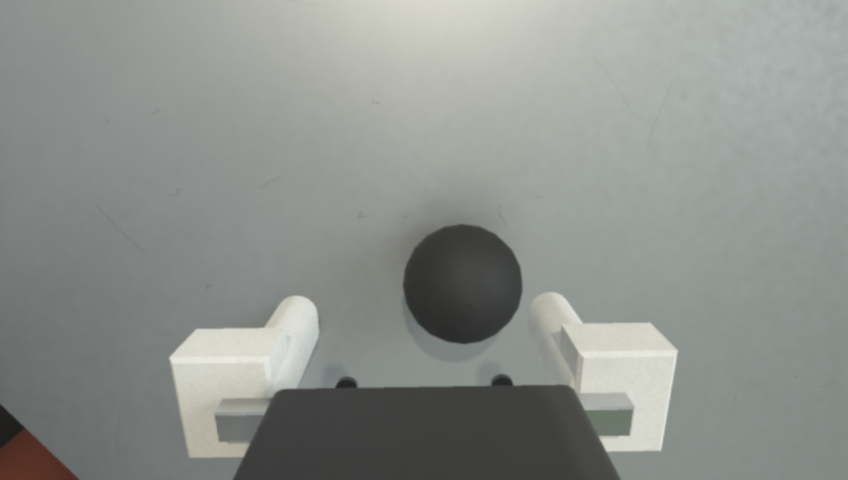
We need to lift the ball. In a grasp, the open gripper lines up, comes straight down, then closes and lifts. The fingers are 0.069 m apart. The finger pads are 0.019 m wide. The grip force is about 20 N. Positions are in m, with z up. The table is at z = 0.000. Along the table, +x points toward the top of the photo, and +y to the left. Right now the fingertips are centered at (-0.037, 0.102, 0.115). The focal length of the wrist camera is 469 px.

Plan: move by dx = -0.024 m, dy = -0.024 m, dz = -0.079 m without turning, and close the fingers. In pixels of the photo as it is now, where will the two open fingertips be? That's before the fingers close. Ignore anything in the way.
(401, 291) and (537, 289)

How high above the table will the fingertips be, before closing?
0.036 m

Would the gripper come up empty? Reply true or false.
false

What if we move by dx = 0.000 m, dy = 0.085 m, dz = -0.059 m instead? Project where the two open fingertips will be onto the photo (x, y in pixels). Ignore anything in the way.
(156, 260) and (309, 258)

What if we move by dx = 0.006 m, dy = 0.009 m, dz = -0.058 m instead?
(325, 249) and (480, 246)

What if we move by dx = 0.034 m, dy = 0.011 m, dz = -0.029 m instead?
(300, 200) and (487, 197)

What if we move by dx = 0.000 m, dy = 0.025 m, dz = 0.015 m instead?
(224, 343) and (454, 339)

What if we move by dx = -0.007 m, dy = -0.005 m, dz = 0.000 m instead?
(336, 337) and (542, 335)

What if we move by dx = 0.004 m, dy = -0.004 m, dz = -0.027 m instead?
(343, 278) and (523, 276)

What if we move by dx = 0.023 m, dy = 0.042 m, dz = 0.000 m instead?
(181, 253) and (400, 250)

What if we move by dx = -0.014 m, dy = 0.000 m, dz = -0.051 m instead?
(344, 296) and (500, 293)
